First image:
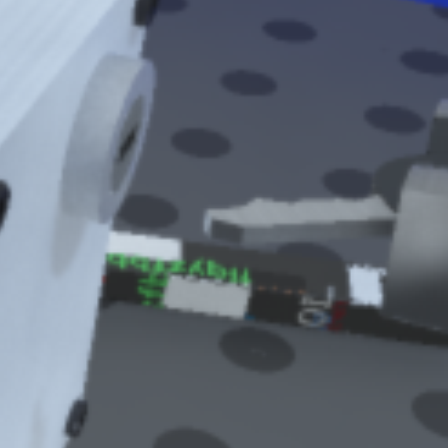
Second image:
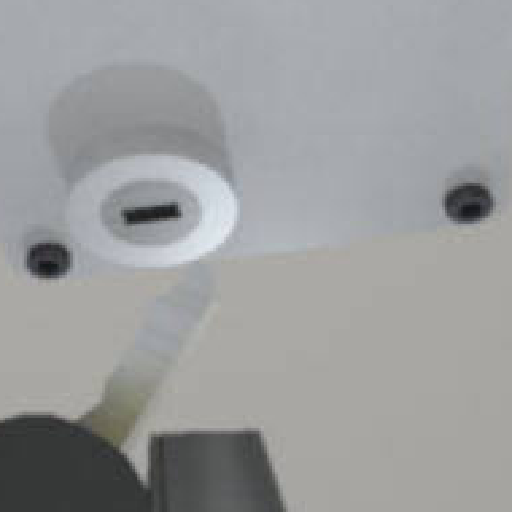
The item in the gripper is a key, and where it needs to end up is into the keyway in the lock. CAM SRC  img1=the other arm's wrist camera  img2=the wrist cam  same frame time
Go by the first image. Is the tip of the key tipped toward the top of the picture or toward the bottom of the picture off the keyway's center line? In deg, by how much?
Down, 17°
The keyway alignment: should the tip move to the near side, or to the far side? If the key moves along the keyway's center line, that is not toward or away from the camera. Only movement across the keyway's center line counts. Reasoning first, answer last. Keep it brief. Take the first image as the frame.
The first image: tip at (207, 223), keyway at (127, 143)
The second image: tip at (204, 268), keyway at (151, 213)
Let g be the gap along the axis, d the offset away from the first image's camera, and s the offset downward in the first image
s ≈ 6.9 mm
In the first image it looks 11.2 mm out along the axis: 0.98 g + 0.18 d = 11.2
In the second image it looks 5.4 mm across the axis (right is positive): -0.93 d + 0.36 s = 5.4
Solving: g = 12.0 mm, d = -3.1 mm
Answer: Far side
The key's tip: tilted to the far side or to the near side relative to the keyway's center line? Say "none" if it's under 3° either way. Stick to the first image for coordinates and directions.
Near side
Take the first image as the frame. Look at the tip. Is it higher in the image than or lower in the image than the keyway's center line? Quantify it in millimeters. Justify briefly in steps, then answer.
Tip at (207, 223), keyway at (127, 143)
Gap along the axis ≈ 12.0 mm
Pushed straight in, it lands at (106, 197)
Its miss has a component of 57.2 px toward the bottom of the picture
Scale that way ≈ 8.35 px/mm
Offset = 57.2 / 8.35 = 6.9 mm
Answer: Lower, 6.9 mm
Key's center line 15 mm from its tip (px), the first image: (333, 216)
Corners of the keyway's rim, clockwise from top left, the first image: (137, 120), (133, 142), (117, 167), (120, 145)
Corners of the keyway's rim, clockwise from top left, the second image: (120, 209), (177, 201), (182, 218), (125, 225)
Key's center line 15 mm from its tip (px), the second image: (129, 385)
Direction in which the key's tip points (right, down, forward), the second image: [0.53, -0.62, 0.58]
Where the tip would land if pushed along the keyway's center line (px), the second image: (197, 182)
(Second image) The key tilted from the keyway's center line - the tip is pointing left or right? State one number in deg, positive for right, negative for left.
33
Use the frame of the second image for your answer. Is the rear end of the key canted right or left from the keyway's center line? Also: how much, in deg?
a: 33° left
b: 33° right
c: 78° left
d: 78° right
a
